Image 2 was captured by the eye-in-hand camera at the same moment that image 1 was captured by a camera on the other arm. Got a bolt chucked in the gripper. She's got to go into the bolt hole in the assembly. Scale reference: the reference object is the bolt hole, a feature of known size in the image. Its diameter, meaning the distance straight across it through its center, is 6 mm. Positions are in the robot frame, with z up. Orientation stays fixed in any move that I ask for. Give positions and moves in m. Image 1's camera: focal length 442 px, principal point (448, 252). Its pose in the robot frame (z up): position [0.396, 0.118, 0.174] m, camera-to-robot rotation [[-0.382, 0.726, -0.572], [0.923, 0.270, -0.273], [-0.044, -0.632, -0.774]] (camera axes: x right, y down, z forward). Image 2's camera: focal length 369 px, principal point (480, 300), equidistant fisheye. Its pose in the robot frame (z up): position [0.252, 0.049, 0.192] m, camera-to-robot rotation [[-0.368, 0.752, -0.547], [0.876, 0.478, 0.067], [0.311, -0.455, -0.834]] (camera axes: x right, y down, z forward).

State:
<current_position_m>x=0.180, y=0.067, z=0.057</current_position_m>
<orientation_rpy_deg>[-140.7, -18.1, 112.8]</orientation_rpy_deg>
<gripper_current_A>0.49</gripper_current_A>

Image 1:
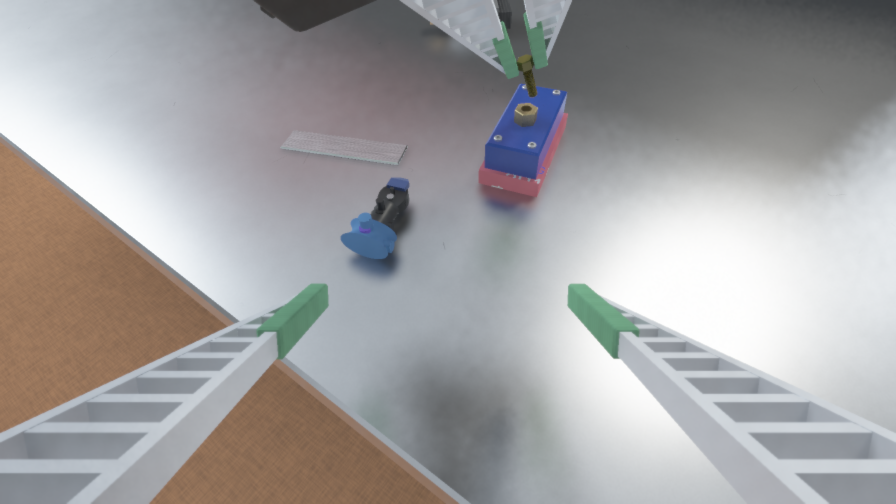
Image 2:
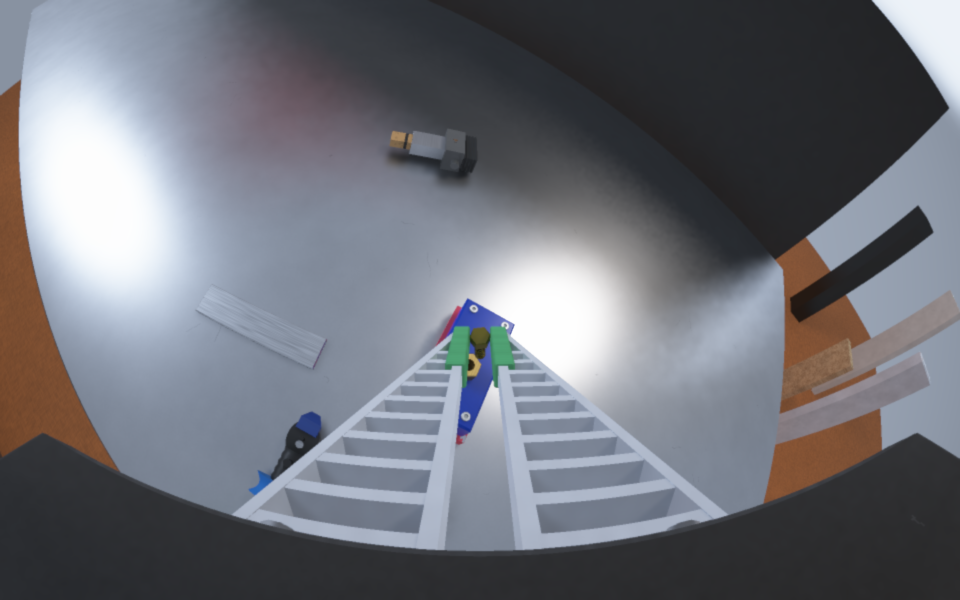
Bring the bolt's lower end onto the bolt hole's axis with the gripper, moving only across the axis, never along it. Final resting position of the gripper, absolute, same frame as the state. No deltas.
x=0.184, y=0.065, z=0.057
